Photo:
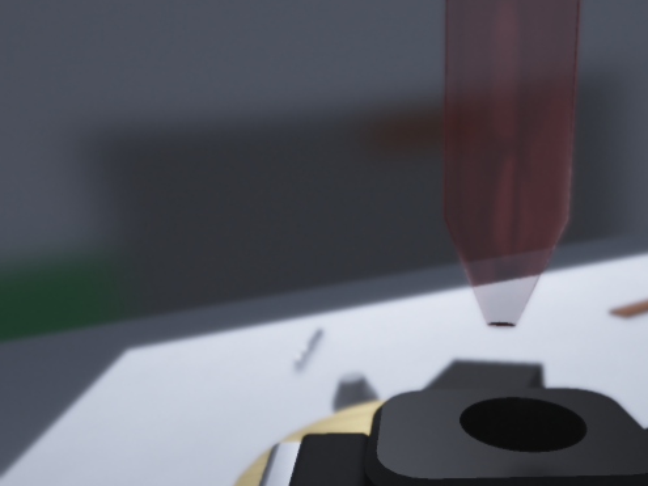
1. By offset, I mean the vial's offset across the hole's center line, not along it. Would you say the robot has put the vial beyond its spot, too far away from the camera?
No
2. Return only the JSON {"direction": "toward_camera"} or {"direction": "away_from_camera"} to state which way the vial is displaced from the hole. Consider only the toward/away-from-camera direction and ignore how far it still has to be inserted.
{"direction": "toward_camera"}
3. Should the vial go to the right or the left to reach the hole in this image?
The right
